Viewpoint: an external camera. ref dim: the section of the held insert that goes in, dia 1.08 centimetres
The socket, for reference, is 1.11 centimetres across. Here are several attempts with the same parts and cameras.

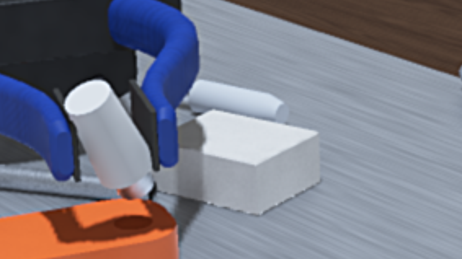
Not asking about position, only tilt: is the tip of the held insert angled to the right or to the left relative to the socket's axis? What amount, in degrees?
right, 20°
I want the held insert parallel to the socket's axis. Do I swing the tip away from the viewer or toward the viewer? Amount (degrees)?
toward, 19°
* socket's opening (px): [133, 222]
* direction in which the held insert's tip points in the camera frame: [0.39, 0.68, 0.63]
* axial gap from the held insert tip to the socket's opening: 11.7 mm

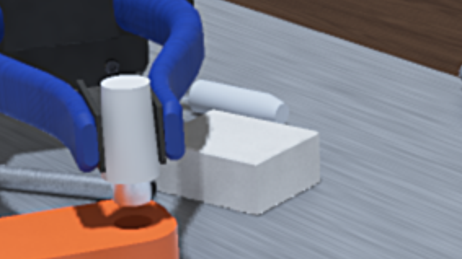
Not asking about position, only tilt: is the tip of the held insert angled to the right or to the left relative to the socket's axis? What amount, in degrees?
left, 1°
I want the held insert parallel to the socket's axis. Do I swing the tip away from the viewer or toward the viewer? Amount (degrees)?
away, 2°
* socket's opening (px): [133, 222]
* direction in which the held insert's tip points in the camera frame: [0.05, 0.93, 0.36]
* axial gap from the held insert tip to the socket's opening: 6.8 mm
